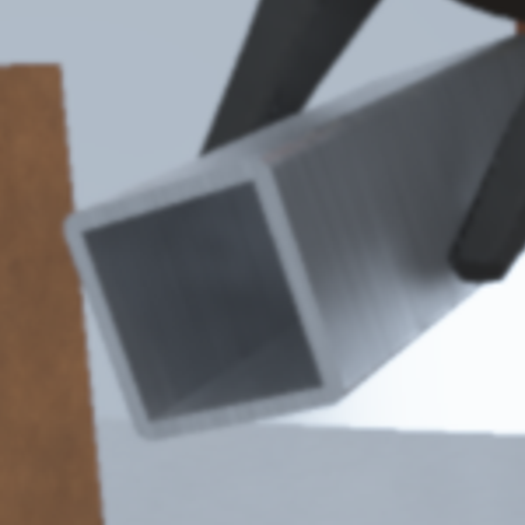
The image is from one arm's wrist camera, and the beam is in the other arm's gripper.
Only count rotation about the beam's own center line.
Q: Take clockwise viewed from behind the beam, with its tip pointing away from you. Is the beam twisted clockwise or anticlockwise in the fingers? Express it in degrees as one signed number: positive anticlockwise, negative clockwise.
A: -19.0

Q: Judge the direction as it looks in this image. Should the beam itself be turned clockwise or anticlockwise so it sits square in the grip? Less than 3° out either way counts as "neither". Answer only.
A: Clockwise

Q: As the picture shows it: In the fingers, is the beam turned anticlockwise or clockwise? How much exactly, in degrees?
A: 19.0° anticlockwise

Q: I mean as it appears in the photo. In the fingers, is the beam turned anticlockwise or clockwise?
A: Anticlockwise

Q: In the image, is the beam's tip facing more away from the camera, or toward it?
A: Toward
